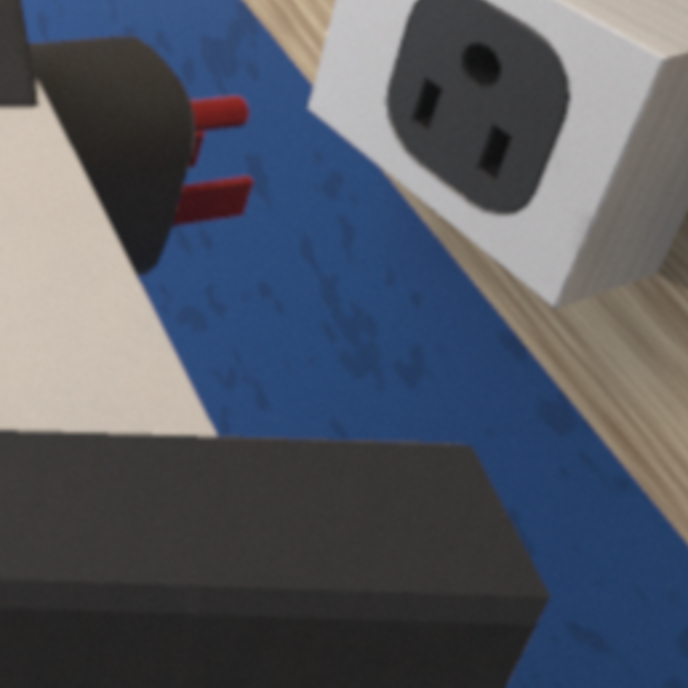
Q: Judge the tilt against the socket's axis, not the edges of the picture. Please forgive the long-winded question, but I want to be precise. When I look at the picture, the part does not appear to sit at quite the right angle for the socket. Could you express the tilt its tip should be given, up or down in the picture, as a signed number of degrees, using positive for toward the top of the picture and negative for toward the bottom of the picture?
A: +6°

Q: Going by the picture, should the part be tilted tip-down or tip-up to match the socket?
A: tip-up

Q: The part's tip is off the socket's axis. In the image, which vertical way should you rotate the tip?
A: Up

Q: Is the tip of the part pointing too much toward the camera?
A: No

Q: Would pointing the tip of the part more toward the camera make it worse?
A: No

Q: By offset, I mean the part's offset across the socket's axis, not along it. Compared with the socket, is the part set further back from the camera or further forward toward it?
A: Further back
